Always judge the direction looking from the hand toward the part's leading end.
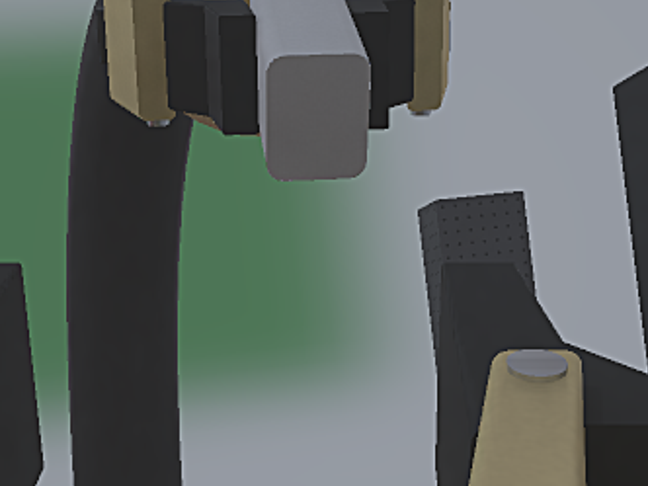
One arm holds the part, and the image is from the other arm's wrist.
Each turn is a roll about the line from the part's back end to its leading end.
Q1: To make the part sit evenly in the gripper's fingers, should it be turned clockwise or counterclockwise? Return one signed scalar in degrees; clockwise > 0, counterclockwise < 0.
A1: 0
